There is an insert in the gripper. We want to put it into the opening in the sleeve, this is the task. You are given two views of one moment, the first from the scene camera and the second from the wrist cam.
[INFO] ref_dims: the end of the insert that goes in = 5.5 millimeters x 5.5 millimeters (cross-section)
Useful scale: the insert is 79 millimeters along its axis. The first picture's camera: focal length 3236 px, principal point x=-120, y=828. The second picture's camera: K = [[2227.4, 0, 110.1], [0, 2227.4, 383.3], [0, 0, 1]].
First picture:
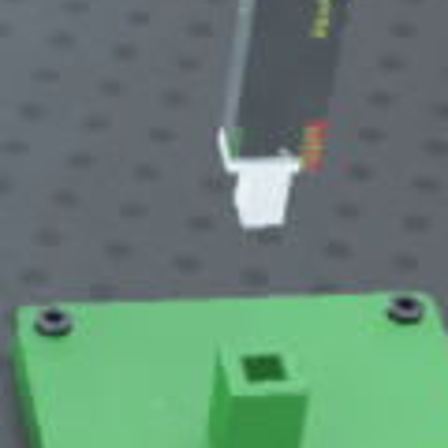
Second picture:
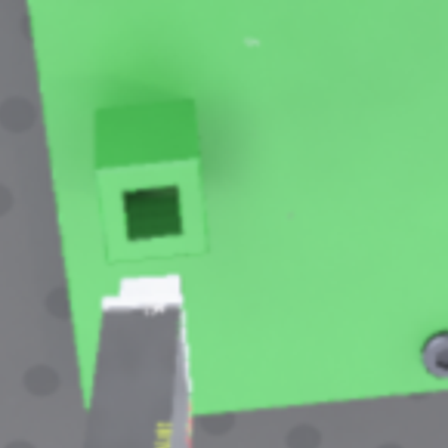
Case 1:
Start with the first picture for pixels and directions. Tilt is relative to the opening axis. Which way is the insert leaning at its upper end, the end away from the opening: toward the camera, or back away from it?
Toward the camera
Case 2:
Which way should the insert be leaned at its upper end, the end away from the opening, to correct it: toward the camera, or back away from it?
Back away from it
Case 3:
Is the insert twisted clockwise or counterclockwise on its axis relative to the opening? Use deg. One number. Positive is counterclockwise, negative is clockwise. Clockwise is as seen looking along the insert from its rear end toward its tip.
-1
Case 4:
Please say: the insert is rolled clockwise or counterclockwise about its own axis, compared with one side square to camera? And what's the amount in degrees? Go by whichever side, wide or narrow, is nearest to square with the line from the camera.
Unclear from this view: probably between 5° clockwise and 32° counterclockwise. A closer look or another angle would help.
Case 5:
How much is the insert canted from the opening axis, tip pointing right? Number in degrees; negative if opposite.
-1
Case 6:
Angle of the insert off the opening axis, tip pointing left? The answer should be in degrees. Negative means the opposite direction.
1
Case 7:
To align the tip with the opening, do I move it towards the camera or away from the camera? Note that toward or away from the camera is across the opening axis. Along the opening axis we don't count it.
Away
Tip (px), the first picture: x=258, y=212
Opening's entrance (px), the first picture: x=264, y=367
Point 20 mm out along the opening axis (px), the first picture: x=281, y=256
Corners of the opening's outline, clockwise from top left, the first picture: x=239, y=355, x=280, y=353, x=288, y=380, x=247, y=381
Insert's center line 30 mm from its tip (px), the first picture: x=288, y=36
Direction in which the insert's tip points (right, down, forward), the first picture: [-0.04, 0.64, 0.77]
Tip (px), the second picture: x=153, y=302
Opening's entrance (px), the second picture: x=152, y=213
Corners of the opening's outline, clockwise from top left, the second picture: x=121, y=191, x=178, y=185, x=183, y=235, x=127, y=241
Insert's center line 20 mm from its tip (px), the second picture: x=143, y=410
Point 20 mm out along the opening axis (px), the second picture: x=157, y=301
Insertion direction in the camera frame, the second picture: [-0.01, -0.51, 0.86]
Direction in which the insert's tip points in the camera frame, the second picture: [0.06, -0.51, 0.86]
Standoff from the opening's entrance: 27.7 mm
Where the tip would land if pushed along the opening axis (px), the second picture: x=147, y=178
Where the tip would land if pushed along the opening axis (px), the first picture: x=235, y=369
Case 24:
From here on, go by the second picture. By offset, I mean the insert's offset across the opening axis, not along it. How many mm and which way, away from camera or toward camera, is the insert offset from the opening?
4.2 mm toward the camera.
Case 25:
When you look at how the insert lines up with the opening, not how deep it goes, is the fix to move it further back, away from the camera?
Yes
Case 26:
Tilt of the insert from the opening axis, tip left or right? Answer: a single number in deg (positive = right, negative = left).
4
